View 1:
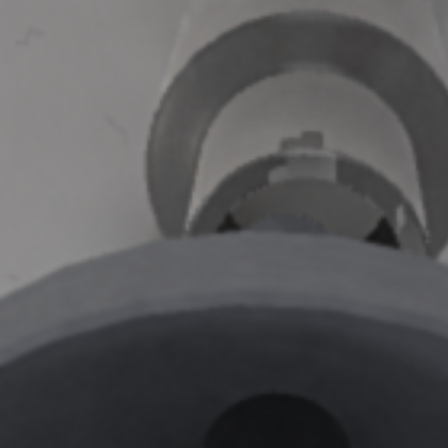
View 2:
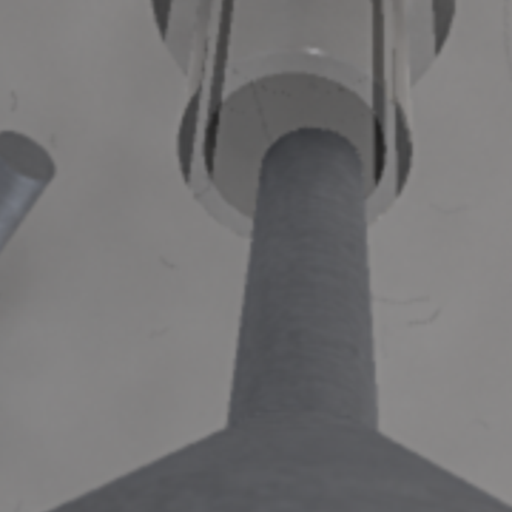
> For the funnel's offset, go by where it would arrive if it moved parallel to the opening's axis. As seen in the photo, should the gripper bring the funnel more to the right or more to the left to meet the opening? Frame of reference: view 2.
It should bring it more to the left.
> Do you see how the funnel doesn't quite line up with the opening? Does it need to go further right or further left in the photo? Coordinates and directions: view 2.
It needs to go further left.
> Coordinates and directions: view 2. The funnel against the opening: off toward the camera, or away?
away
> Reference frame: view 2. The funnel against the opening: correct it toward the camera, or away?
toward the camera
